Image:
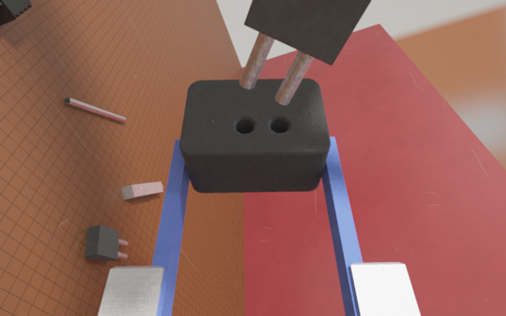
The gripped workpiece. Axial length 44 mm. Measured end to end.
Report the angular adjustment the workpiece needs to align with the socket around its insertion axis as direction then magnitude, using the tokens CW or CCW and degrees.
CCW 14
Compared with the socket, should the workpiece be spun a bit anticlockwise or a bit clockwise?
anticlockwise
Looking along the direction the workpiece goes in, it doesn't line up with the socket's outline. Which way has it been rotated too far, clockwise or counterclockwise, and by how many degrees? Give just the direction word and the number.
clockwise 14
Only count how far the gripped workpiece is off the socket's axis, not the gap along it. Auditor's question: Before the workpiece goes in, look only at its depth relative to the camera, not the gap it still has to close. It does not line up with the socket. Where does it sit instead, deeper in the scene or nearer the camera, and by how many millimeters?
Deeper in the scene, 0.7 mm
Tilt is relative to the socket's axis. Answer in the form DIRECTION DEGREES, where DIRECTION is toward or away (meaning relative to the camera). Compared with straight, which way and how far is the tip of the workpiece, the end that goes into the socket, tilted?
toward 10
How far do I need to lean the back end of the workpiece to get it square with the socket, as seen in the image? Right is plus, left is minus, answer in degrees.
-21°
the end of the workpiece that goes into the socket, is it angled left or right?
left
